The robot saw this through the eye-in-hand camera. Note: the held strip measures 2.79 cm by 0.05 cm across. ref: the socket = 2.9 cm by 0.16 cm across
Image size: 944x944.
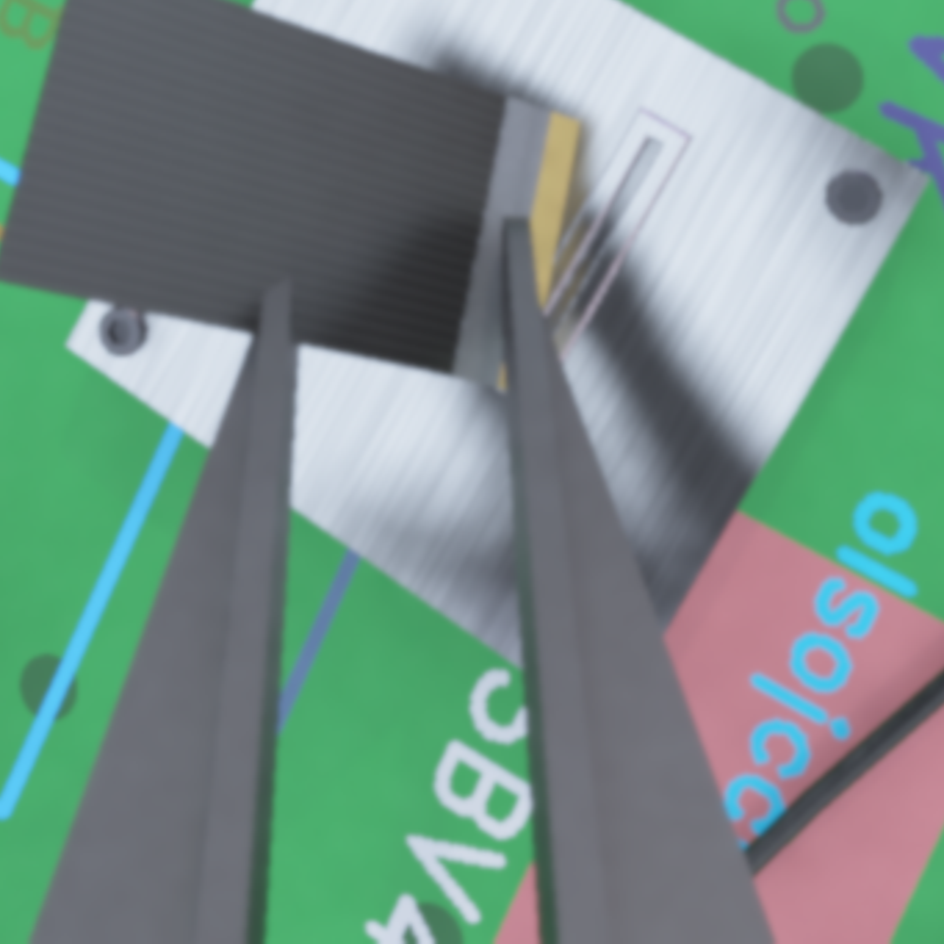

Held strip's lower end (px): [552, 254]
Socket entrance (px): [586, 260]
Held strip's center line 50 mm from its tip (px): [128, 135]
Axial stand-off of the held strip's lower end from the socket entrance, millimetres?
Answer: Hard to tell from nearly end-on: about 0 to 13 mm. A side view would help.
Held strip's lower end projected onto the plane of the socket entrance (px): [565, 249]
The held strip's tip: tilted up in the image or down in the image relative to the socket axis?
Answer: Down
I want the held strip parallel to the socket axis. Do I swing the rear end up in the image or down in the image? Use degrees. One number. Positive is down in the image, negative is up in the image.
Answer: 15
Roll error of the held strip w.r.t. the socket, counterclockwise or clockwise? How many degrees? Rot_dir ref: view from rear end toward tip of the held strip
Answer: Counterclockwise, 25°
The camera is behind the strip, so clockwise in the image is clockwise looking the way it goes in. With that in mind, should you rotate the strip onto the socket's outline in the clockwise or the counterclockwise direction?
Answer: Rotate it in the clockwise direction.
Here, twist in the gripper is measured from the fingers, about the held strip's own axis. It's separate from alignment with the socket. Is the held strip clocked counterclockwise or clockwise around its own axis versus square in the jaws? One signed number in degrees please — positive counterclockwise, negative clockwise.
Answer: -19
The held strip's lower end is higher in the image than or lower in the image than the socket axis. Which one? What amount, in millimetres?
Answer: Higher, 1.1 mm
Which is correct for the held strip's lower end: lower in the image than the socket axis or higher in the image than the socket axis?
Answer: Higher
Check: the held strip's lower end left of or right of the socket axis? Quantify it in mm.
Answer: Left, 2.2 mm
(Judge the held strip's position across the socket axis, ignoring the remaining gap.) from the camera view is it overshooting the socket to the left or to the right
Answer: to the left
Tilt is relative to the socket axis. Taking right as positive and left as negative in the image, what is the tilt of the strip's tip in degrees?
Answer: 35°
